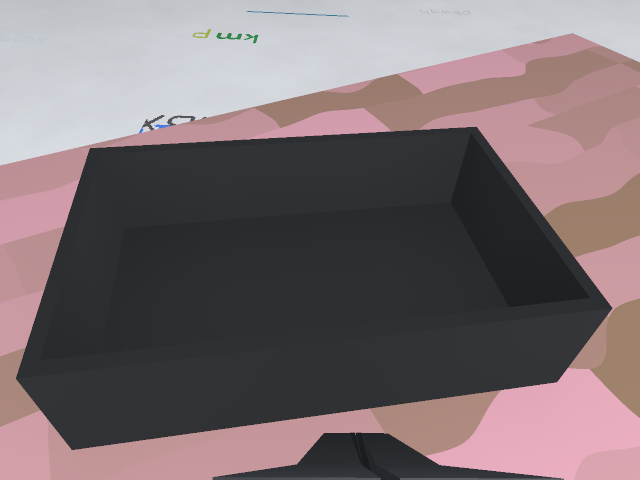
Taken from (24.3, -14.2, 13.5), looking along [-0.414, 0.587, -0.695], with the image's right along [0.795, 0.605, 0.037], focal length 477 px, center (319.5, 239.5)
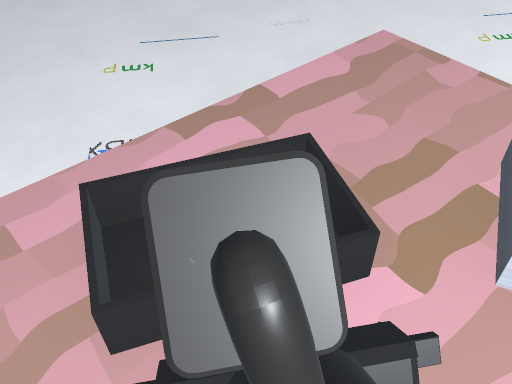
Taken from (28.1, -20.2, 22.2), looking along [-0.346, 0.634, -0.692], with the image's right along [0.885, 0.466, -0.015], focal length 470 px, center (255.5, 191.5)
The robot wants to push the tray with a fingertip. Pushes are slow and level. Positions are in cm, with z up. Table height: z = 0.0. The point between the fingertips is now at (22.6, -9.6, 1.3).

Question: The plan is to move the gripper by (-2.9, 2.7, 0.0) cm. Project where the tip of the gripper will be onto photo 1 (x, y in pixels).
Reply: (327, 332)

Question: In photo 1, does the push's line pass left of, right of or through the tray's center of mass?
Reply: Through it

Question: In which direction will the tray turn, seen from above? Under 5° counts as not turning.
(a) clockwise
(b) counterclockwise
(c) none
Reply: c
